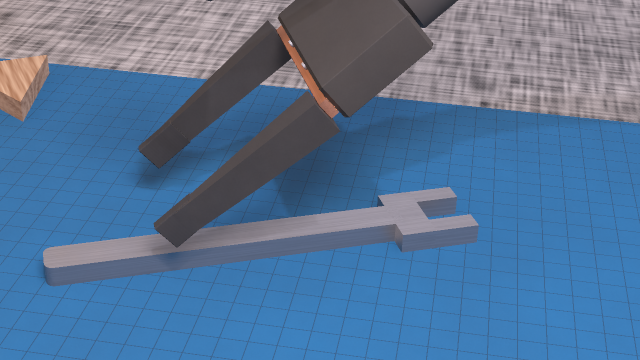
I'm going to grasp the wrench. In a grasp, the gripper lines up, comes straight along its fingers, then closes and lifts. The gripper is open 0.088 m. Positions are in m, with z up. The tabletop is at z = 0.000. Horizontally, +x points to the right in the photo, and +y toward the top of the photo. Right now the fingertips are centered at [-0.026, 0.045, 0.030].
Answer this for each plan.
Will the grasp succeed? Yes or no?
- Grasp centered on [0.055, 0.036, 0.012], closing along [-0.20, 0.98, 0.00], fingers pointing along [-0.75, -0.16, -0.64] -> Yes
